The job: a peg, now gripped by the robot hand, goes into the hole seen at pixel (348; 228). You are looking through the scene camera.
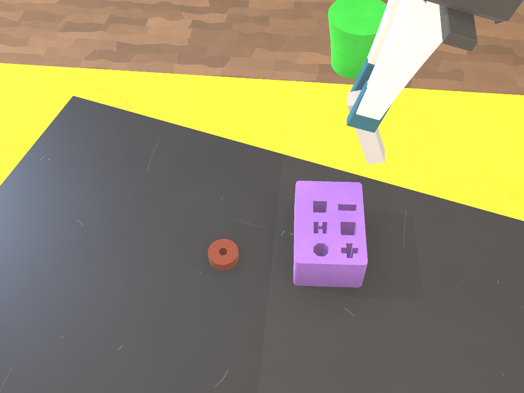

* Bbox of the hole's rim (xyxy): [340, 221, 357, 235]
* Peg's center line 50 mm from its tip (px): (359, 106)
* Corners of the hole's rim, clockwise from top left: (340, 221), (356, 222), (357, 235), (340, 234)
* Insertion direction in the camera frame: [0.01, 0.60, 0.80]
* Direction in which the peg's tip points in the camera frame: [0.35, 0.58, 0.74]
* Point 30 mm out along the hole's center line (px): (352, 205)
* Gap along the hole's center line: 74.2 mm
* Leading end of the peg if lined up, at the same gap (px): (360, 167)
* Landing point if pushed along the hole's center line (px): (362, 218)
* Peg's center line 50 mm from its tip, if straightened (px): (387, 104)
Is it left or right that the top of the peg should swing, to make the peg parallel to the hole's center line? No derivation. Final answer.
Right
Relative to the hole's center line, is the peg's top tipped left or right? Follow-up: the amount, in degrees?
Left, 19.4°
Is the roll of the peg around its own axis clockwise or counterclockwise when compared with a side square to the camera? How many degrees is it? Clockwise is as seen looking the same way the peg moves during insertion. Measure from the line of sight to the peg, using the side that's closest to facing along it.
Clockwise, 13.9°
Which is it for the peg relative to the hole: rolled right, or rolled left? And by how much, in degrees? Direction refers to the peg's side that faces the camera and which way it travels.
Left, 4.6°
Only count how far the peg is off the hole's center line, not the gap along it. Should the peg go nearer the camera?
Yes
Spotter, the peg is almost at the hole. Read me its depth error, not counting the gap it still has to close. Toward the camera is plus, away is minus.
-12.4 mm
